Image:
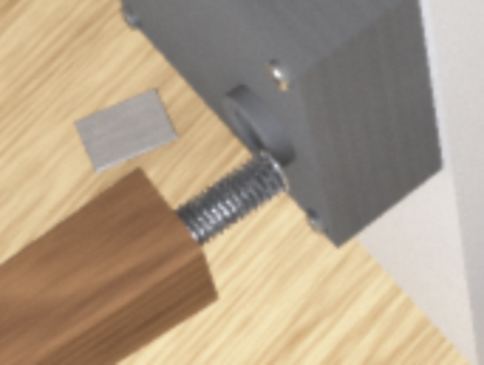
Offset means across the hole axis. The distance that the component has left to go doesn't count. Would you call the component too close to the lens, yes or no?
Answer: Yes
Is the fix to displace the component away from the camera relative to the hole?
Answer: Yes
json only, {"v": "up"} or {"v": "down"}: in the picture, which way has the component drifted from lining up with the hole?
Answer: {"v": "down"}
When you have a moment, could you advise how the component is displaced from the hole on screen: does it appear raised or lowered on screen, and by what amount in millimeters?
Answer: Lowered, 8.7 mm
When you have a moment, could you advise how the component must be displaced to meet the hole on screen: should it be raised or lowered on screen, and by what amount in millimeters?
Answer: Raised, 8.7 mm
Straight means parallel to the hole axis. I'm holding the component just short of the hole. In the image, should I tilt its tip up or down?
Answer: Up
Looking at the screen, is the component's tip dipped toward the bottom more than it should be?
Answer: Yes
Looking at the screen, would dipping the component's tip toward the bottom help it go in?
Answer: No
